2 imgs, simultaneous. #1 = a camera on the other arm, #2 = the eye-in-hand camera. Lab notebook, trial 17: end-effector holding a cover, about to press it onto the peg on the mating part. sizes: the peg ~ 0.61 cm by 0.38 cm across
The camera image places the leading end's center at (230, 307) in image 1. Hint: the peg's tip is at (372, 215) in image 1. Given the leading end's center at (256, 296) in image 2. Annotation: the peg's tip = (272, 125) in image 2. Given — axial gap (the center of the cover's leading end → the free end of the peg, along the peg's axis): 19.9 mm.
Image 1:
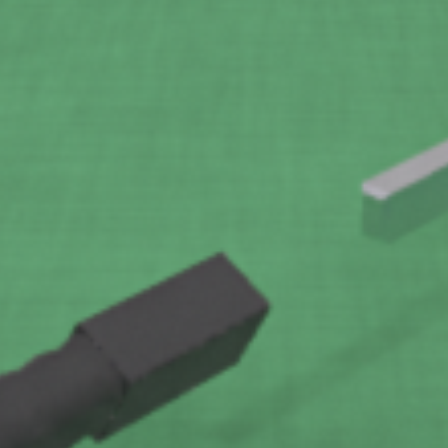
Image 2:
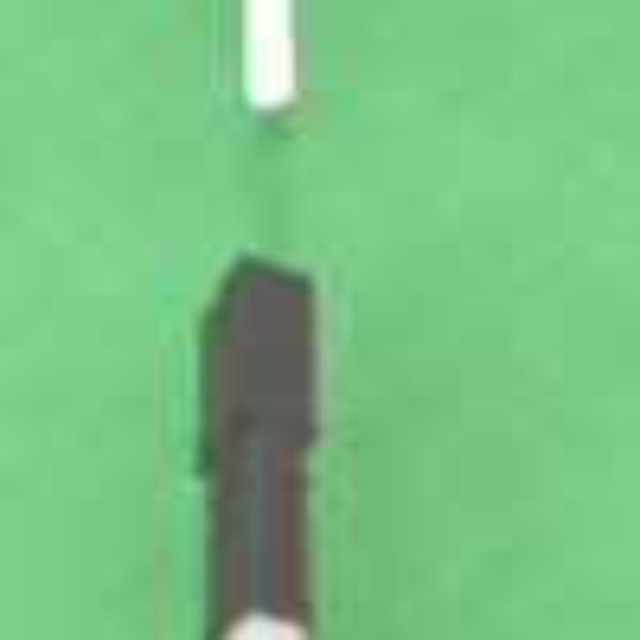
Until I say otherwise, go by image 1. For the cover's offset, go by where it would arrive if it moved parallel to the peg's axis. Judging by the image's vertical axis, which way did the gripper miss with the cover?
Down
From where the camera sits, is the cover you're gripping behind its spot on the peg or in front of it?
Behind
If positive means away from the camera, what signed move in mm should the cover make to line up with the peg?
-4.2 mm
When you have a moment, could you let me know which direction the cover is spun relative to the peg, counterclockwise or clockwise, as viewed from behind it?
Clockwise
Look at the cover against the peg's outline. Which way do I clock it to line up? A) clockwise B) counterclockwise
B
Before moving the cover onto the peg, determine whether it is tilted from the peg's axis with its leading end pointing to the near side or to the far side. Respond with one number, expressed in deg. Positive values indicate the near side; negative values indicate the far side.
1.1
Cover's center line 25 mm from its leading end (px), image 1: (44, 407)
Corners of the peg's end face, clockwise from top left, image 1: (363, 192), (382, 199), (380, 239), (361, 232)
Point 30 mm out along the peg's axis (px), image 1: (177, 319)
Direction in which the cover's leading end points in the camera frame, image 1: [0.66, -0.43, 0.62]
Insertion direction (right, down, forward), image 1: [0.65, -0.43, 0.63]
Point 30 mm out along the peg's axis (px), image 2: (280, 346)
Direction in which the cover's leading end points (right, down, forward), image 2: [0.00, -0.80, 0.60]
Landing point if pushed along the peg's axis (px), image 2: (252, 156)
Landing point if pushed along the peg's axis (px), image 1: (353, 240)
